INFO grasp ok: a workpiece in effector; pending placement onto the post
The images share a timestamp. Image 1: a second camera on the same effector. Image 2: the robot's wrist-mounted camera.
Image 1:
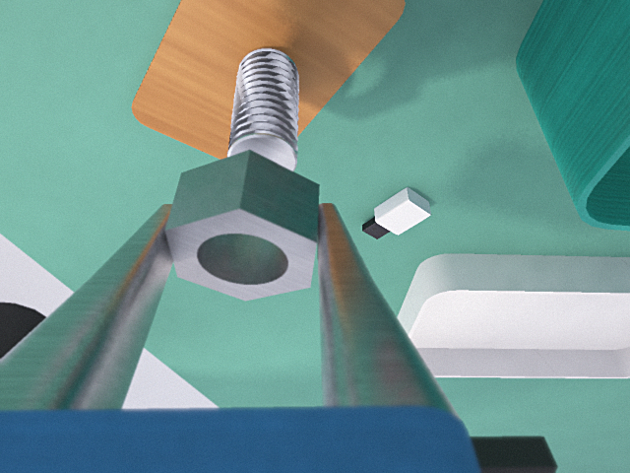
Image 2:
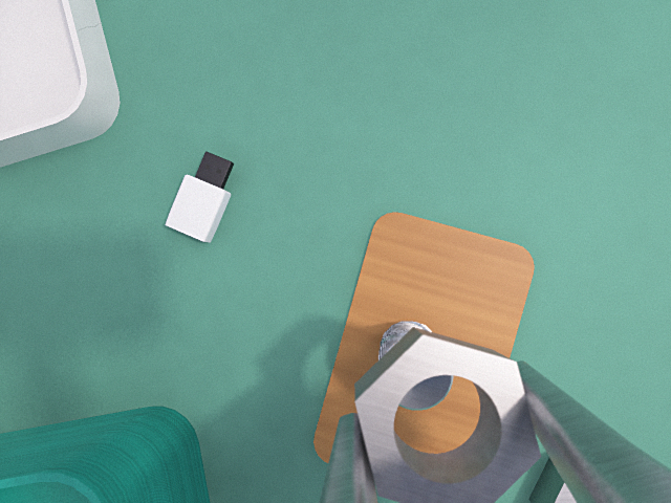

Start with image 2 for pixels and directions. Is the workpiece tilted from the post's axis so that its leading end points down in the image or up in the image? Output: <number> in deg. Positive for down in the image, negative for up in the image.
1
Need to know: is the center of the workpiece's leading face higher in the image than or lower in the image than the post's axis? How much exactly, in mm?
4.2 mm lower
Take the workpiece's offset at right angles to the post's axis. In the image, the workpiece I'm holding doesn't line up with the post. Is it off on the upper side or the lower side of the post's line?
lower
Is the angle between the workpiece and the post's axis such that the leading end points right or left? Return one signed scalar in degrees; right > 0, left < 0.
-3
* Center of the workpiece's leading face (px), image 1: [251, 203]
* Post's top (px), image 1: [262, 162]
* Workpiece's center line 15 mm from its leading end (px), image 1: [245, 244]
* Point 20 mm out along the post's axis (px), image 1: [259, 208]
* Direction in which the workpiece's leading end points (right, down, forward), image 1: [0.04, -0.80, 0.60]
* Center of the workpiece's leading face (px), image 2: [433, 406]
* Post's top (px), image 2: [416, 373]
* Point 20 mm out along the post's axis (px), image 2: [421, 388]
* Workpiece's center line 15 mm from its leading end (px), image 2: [443, 422]
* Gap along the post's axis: 22.4 mm
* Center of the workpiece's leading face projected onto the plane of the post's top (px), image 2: [426, 387]
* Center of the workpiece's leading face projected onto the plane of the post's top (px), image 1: [256, 151]
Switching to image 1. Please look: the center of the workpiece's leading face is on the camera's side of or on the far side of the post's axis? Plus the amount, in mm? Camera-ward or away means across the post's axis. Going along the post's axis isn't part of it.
4.7 mm to the camera's side
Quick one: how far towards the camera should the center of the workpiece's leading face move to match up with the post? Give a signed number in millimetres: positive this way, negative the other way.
-4.7
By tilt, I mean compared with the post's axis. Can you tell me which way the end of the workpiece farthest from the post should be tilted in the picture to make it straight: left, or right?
Right
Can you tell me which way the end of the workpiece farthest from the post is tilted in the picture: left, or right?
Left
